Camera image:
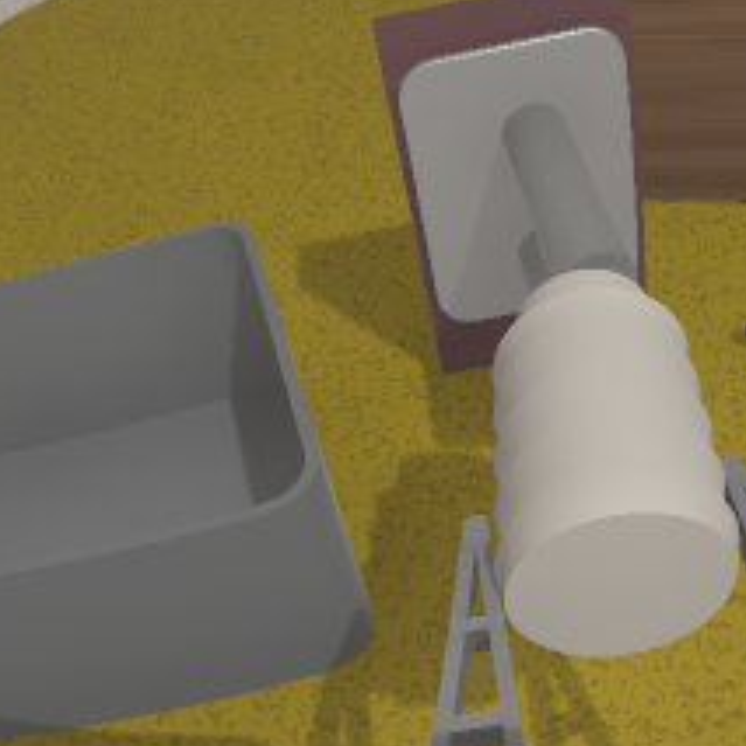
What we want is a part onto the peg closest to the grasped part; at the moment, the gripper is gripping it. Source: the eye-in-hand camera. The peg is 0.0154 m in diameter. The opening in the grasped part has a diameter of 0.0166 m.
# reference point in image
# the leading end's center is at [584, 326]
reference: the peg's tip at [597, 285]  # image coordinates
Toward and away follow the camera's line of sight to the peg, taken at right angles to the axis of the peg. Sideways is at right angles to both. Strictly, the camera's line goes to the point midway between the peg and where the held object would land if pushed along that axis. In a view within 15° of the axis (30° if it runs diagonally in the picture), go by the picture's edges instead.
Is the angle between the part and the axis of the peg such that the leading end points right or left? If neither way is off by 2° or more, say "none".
right
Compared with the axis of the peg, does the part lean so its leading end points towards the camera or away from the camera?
away
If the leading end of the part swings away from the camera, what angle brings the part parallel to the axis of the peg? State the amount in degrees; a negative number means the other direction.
-8
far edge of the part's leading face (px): [602, 376]
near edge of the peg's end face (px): [586, 256]
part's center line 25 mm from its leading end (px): [598, 417]
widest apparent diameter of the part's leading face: 139 px
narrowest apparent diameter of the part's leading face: 110 px
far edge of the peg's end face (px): [607, 313]
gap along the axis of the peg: 9.2 mm
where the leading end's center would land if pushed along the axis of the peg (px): [573, 294]
